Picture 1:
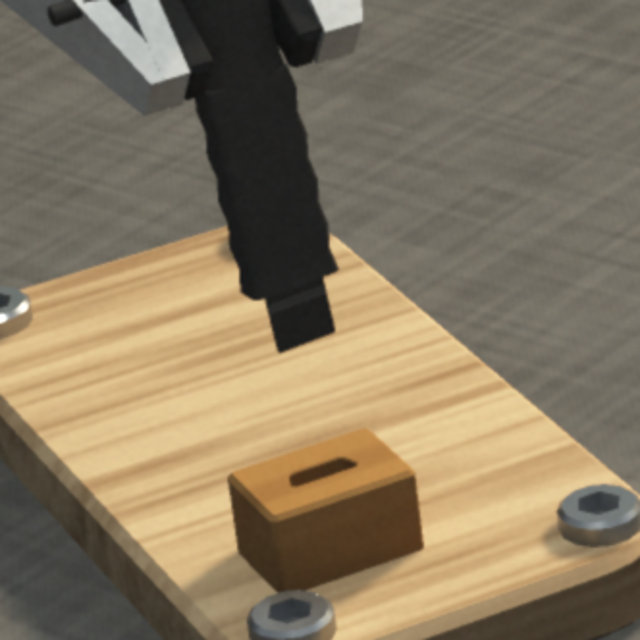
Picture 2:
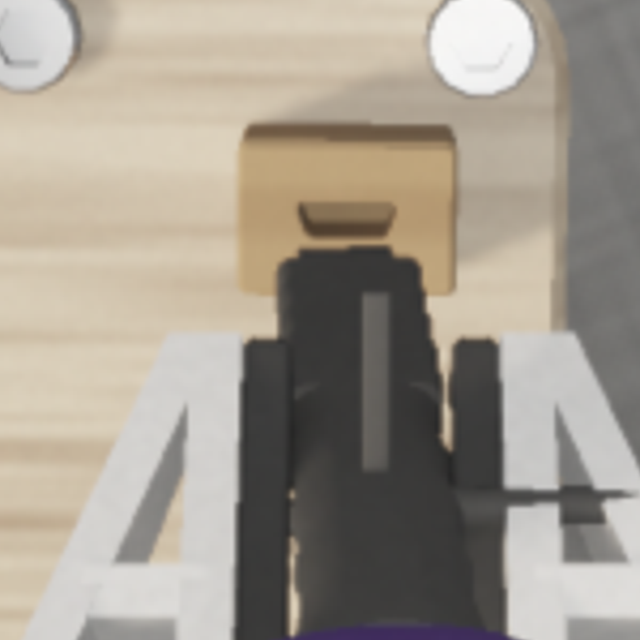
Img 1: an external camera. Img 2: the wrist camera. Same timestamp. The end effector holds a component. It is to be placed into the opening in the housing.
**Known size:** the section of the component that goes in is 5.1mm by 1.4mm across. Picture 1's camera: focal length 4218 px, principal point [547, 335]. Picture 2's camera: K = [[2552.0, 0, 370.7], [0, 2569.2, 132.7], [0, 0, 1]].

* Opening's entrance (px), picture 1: [320, 470]
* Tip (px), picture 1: [304, 341]
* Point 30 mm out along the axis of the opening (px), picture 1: [275, 129]
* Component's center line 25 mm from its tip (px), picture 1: [232, 42]
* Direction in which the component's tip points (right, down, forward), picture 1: [0.19, 0.90, 0.38]
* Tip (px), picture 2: [345, 258]
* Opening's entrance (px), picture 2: [347, 220]
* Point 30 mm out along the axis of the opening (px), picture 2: [341, 340]
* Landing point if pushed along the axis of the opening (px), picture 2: [347, 217]
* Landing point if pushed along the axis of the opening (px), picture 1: [321, 471]
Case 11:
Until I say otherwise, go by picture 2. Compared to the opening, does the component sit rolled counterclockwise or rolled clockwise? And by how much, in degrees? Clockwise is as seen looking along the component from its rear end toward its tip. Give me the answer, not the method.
Counterclockwise, 1 degree
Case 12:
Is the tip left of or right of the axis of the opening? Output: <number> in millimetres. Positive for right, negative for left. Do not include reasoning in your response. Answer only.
0
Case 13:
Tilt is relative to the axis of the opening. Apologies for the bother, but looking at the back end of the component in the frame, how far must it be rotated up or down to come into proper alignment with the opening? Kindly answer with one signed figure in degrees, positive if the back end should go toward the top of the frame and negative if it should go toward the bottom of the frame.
+8°
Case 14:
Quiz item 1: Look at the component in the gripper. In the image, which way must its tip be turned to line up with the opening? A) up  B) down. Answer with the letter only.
B
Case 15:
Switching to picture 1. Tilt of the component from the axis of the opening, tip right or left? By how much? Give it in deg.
Right, 5 degrees
